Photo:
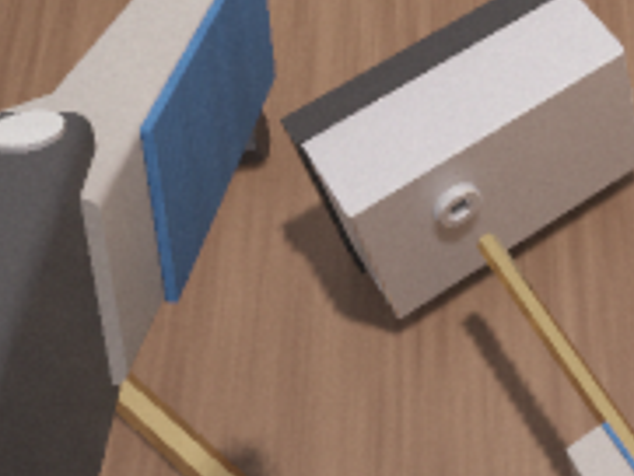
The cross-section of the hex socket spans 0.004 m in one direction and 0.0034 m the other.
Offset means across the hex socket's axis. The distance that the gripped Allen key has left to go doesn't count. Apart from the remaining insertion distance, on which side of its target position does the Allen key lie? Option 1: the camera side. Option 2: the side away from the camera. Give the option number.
1
